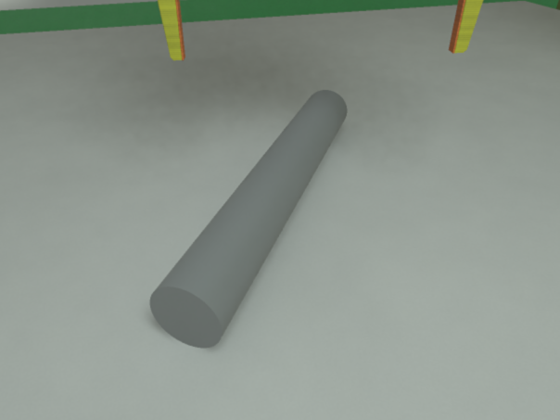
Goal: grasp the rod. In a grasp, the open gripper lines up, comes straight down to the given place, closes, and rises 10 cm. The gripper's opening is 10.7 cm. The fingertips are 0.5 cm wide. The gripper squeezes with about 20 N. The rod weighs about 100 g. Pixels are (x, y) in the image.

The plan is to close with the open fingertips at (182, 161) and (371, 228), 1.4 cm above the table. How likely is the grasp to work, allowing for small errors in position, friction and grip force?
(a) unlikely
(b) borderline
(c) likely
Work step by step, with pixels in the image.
Way in: clear.
The fingers overlap it by 1.4 cm from their tips.
Width at the pads: 2.8 cm
Once gripped, the pads press on it about 10° from head-on.
Weight: about 100 g
Center of mass: (278, 179), 1.2 cm horizontally from the middle of where it's gripped
The pads can hold that.
Answer: c
